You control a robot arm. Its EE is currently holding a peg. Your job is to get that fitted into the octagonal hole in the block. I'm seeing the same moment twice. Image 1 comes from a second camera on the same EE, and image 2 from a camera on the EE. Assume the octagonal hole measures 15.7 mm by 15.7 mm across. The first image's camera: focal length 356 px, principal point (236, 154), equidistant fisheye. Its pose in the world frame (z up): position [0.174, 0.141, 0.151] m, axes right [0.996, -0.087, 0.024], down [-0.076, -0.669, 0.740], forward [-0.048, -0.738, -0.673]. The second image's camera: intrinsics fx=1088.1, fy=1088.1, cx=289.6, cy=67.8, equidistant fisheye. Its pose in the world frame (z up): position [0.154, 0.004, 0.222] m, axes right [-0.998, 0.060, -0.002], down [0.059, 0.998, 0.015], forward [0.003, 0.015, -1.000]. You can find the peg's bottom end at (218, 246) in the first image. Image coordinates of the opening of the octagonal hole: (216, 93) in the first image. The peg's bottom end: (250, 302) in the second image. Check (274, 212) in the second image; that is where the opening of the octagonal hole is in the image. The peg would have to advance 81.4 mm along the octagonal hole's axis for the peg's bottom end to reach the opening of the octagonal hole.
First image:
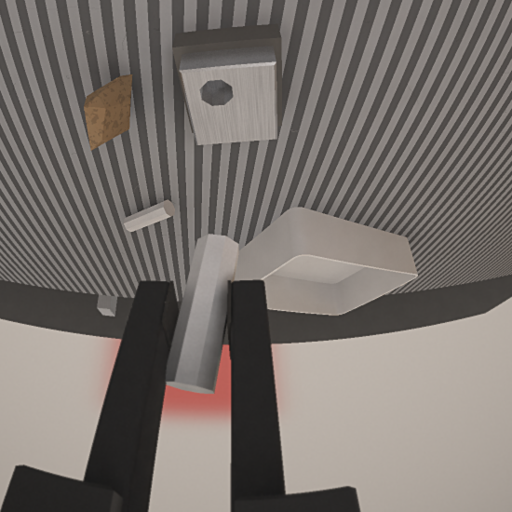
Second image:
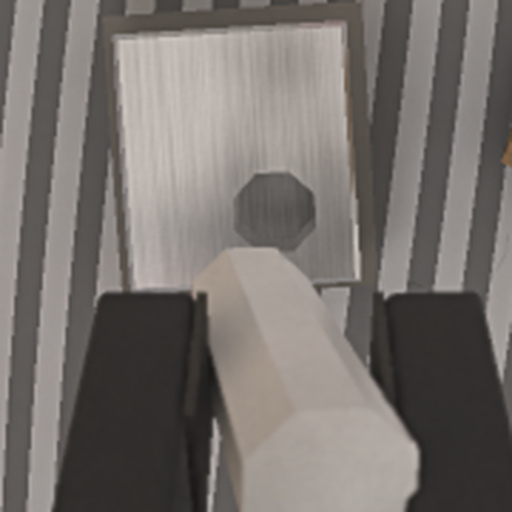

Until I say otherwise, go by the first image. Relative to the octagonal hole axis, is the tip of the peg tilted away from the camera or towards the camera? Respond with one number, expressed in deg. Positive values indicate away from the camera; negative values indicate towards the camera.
4
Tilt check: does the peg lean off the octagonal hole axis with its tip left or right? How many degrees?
Right, 10°
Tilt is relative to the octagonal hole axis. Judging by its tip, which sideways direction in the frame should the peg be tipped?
Left
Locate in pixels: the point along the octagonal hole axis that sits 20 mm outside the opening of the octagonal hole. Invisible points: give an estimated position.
(215, 120)
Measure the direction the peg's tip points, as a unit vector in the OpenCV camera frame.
[0.14, -0.68, 0.72]
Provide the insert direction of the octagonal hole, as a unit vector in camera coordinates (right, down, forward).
[-0.02, -0.74, 0.67]
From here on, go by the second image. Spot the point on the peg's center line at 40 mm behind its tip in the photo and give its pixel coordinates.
(310, 443)
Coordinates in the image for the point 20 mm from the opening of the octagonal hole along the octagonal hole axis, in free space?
(273, 229)
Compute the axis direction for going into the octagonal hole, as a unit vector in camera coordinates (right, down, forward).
[0.00, -0.01, 1.00]
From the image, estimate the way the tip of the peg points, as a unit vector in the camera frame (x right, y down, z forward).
[-0.16, -0.10, 0.98]
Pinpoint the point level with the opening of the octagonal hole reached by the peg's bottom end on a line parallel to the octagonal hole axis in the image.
(266, 207)
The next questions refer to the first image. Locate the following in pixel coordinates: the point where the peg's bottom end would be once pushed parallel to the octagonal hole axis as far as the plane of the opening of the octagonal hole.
(220, 94)
